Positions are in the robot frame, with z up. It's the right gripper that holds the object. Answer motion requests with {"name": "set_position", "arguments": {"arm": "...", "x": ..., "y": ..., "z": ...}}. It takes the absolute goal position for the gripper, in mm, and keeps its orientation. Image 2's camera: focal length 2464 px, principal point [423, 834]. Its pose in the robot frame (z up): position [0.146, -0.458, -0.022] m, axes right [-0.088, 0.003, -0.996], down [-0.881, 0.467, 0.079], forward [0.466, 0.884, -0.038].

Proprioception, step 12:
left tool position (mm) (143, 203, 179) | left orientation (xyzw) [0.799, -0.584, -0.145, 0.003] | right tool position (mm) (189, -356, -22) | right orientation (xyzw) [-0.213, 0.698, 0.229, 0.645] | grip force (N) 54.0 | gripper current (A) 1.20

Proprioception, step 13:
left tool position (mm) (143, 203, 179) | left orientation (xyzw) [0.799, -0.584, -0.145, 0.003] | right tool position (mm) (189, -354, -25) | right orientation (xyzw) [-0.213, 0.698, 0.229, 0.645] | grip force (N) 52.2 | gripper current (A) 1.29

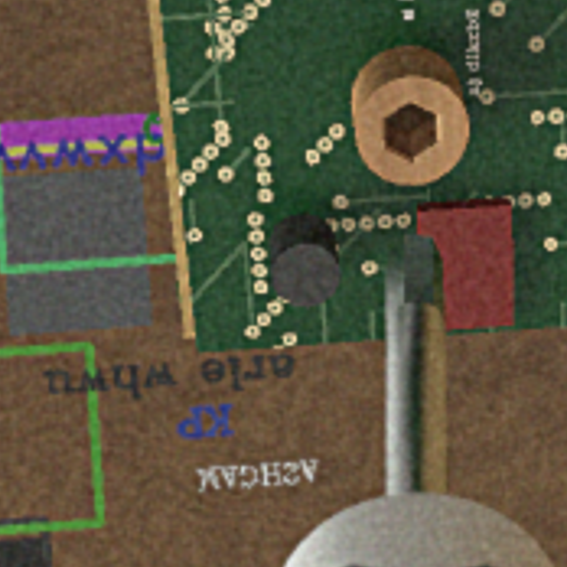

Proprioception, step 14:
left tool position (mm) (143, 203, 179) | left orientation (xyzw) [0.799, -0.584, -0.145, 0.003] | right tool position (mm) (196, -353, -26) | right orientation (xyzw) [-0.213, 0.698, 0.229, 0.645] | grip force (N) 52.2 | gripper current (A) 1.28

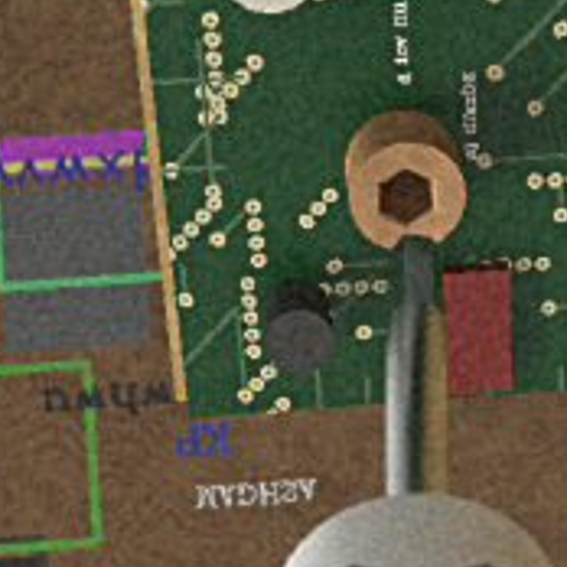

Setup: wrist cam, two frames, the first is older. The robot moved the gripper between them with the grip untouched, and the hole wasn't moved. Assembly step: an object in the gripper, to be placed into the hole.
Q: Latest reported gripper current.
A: 1.28 A
